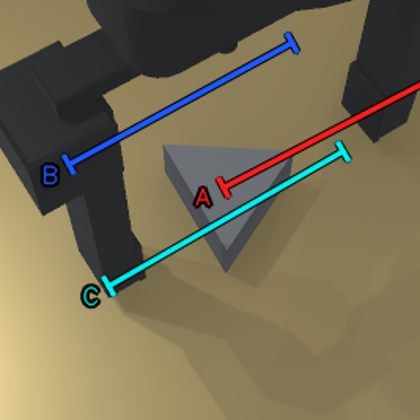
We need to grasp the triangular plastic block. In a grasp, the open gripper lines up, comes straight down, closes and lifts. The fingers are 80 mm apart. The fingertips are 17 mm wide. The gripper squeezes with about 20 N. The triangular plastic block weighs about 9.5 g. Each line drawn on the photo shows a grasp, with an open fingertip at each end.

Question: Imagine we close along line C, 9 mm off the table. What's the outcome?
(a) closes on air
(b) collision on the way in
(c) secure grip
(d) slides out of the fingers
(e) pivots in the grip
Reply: c
